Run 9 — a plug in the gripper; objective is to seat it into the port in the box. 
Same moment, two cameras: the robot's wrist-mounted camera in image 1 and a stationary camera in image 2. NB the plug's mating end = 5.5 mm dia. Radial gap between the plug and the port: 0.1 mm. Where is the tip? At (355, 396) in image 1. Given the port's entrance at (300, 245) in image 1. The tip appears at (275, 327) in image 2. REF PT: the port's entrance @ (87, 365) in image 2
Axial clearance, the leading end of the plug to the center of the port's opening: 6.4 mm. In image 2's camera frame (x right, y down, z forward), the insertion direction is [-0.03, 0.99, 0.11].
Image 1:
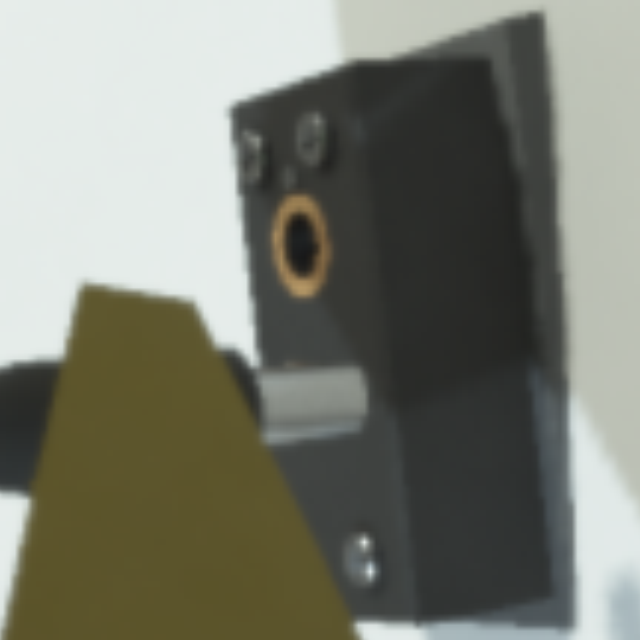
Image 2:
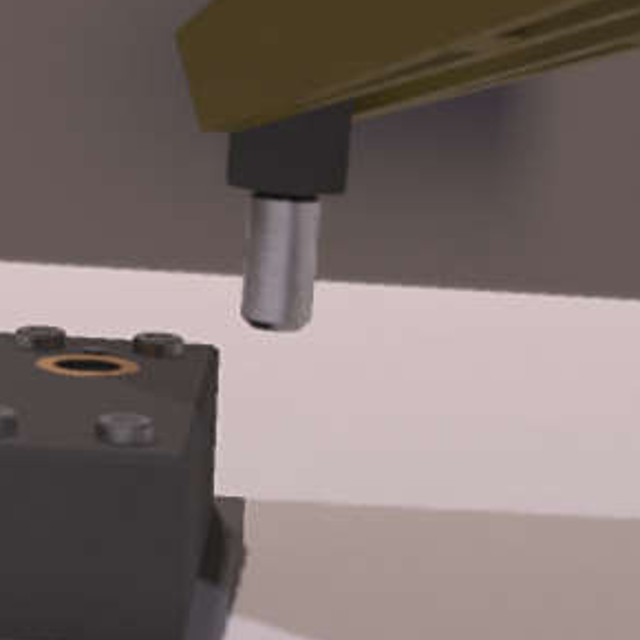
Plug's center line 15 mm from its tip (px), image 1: (181, 414)
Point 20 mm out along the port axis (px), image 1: (84, 262)
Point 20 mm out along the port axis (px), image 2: (96, 127)
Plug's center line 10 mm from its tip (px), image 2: (284, 200)
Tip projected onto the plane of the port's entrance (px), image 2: (271, 408)
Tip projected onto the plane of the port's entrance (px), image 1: (425, 387)

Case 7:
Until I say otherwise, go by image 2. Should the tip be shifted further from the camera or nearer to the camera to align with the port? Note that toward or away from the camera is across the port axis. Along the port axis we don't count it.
Further

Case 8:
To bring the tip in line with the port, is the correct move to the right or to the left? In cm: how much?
Left, 1.49 cm
